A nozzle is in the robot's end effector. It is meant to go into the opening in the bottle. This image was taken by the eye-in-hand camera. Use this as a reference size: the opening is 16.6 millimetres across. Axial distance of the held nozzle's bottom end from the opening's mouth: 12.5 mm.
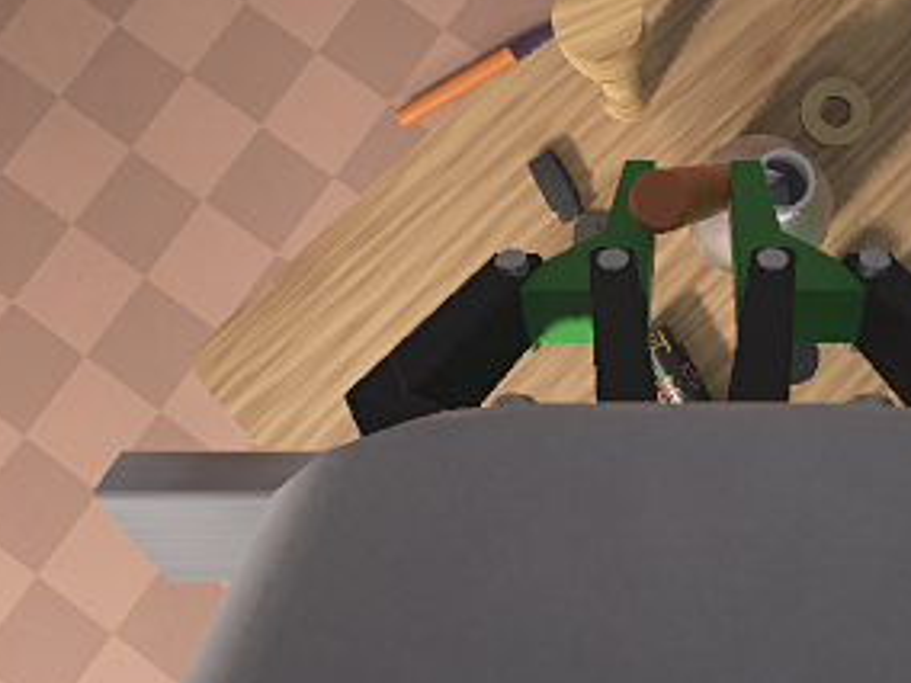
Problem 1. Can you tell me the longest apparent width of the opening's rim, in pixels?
53
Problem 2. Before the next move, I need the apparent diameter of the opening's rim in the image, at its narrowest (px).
51
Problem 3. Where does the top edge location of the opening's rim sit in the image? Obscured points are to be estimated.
[782, 154]
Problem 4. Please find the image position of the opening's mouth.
[783, 180]
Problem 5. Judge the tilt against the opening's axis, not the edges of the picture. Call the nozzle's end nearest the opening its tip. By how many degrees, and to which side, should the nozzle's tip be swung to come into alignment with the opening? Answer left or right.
16 degrees, left
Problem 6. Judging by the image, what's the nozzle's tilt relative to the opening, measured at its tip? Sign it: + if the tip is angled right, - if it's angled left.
16°
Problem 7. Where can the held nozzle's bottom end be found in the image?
[779, 176]
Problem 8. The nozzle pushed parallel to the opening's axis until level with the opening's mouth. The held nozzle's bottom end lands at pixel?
[774, 181]
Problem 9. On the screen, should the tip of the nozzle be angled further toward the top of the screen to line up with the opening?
No
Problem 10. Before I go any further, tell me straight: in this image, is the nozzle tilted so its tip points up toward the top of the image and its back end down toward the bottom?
Yes
